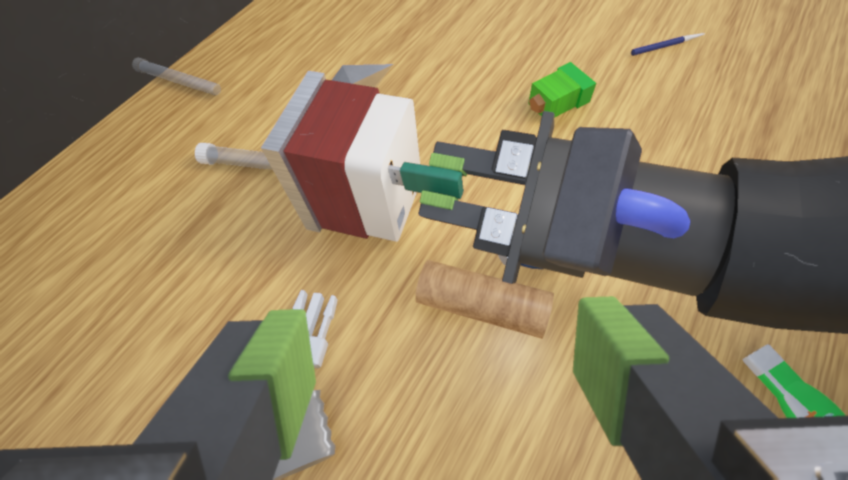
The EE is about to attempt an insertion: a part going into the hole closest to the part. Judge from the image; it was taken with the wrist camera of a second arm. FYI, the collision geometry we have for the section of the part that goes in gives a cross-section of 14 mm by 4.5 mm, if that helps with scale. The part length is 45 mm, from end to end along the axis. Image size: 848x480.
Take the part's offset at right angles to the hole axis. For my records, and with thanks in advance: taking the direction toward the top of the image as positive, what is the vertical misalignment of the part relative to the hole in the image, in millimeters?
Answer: -3 mm
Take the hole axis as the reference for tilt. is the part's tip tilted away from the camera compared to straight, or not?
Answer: yes
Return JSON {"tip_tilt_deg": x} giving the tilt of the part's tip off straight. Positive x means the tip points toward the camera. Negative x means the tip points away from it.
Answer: {"tip_tilt_deg": -7}
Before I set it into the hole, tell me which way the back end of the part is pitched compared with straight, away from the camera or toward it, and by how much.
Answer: Toward the camera by 7°
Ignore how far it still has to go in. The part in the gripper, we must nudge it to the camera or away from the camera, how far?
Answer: Away from the camera, 3 mm.
